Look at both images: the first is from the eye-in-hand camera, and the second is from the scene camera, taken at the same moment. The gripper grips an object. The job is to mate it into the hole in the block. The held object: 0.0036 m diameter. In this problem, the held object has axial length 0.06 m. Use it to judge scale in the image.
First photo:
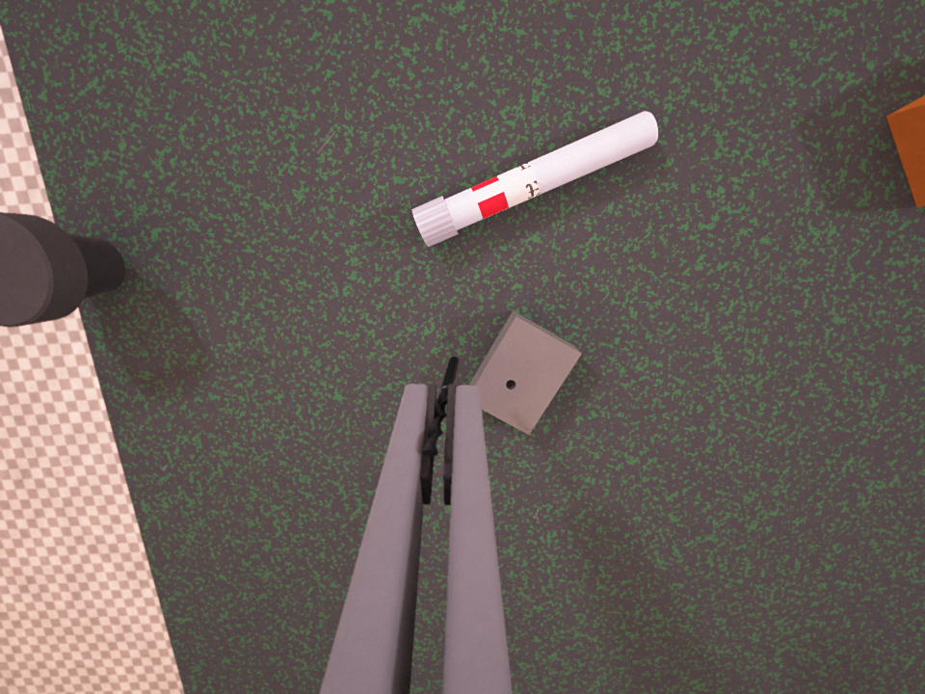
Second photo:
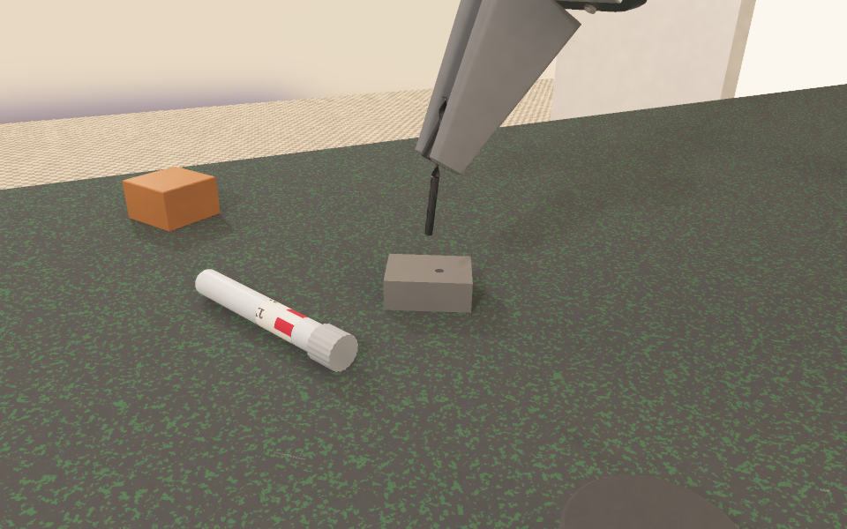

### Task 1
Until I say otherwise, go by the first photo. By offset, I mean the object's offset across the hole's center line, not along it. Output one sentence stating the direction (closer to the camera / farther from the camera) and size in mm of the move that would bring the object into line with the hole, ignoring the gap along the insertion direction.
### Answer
Move it 21.2 mm farther from the camera.

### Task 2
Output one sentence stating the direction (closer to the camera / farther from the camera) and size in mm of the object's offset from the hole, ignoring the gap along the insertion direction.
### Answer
The object is 21.2 mm closer to the camera.

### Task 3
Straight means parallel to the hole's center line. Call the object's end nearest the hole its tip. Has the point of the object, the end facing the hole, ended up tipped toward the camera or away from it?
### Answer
Toward the camera

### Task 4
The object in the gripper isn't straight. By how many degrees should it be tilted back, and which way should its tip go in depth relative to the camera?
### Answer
4°, tip away from the camera
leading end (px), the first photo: [454, 360]
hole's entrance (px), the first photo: [511, 384]
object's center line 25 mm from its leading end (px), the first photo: [446, 389]
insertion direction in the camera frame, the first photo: [0.03, -0.22, 0.97]
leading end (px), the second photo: [428, 234]
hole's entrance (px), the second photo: [439, 270]
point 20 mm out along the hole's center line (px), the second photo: [440, 234]
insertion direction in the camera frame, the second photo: [-0.03, 0.90, 0.43]
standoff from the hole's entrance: 31.6 mm
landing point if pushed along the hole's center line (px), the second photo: [426, 297]
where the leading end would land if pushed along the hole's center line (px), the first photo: [457, 341]
